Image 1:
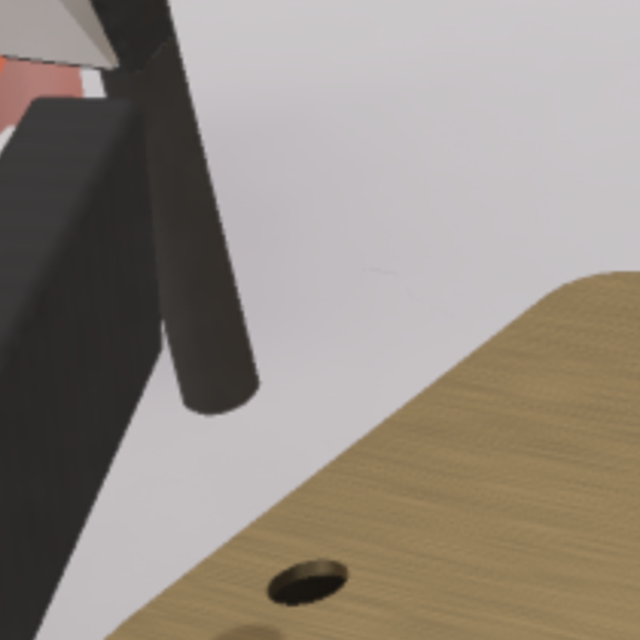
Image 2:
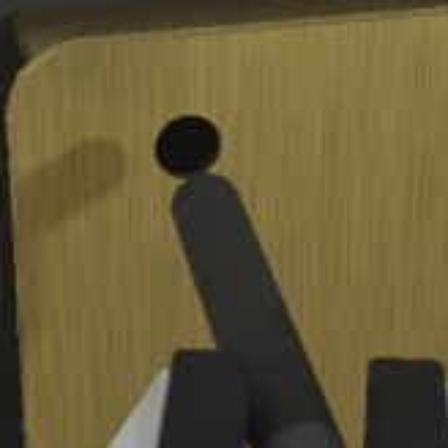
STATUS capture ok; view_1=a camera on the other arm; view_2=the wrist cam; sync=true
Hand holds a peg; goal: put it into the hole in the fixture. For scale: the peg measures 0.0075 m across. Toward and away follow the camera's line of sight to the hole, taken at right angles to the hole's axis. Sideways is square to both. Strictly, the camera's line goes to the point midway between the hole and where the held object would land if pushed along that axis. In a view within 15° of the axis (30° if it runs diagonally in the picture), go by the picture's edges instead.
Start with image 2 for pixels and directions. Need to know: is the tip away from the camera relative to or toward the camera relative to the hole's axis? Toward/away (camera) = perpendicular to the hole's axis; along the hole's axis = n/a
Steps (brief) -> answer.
Image 2: tip at [204, 202], hole at [188, 147]
Image 1: tip at [222, 397], hole at [307, 582]
Let g be the gap along the axis, d the offset away from image 2's camera, and s the offset to the right in image 2
s ≈ -1.5 mm
In image 2 it looks 6.0 mm out along the axis: 0.45 g + 0.89 d + 0.01 s = 6.0
In image 1 it looks 18.8 mm out along the axis: 0.87 g - 0.16 d + 0.46 s = 18.8
Solving: g = 21.6 mm, d = -4.2 mm
=> Toward

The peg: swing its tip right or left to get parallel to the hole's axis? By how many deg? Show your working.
Tip at [204, 202]
30 mm back along its center line: [260, 349]
If it were straight, that would be at [280, 339]
The difference has a component of 22.9 px left
At about 10.98 px/mm, that's 22.9 / 10.98 = 2.1 mm
Its tail end leans asin(2.1 / 30) = 4° that way, so its tip points right
=> Left, 4 degrees

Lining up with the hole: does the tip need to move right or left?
Right

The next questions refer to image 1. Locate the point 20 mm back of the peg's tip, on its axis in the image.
[177, 214]

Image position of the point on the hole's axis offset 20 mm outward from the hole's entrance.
[270, 401]

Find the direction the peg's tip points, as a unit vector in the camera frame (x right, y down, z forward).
[0.15, 0.93, 0.33]

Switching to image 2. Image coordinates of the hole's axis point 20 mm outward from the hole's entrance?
[229, 218]

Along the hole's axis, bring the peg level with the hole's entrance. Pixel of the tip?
[161, 126]

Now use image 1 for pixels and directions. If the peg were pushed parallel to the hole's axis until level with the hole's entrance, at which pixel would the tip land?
[264, 593]

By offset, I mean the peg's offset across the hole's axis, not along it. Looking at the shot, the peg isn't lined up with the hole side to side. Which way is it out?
Left

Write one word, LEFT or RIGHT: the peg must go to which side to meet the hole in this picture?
RIGHT

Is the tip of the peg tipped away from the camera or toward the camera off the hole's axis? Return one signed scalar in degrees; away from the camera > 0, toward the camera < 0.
4
